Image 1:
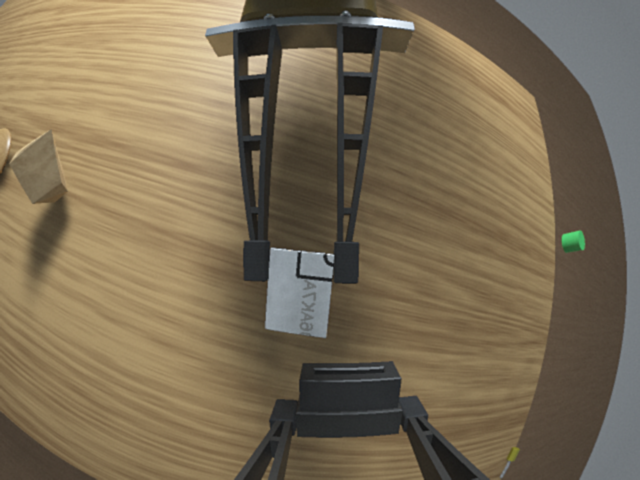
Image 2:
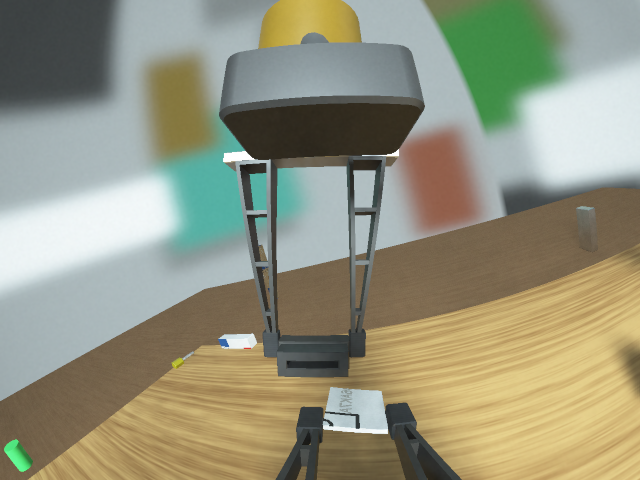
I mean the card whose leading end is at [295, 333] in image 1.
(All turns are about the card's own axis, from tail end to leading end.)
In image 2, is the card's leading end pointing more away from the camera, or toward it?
Away
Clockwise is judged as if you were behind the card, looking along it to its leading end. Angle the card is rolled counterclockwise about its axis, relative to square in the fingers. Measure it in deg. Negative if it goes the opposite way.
-6
